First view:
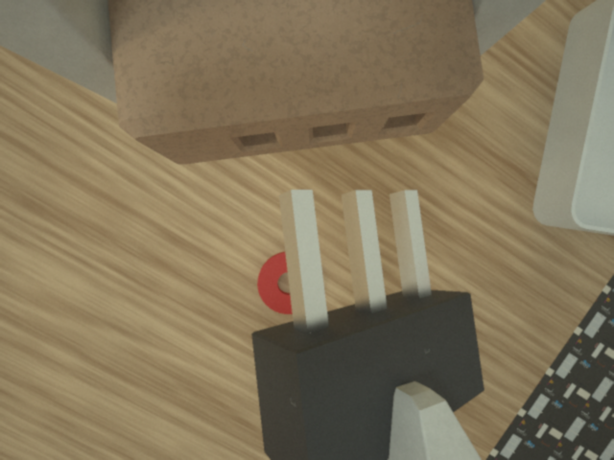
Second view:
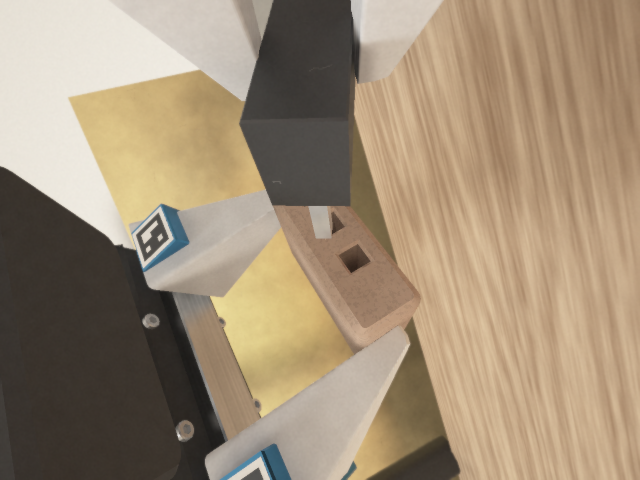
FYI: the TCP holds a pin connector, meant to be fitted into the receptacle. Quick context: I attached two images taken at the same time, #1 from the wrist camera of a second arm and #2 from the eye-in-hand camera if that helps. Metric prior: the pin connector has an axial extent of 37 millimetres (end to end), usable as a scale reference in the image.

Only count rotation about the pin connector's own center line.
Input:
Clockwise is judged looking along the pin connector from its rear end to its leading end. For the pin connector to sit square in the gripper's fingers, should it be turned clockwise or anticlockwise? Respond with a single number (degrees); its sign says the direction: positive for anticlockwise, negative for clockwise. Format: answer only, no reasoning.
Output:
10.3
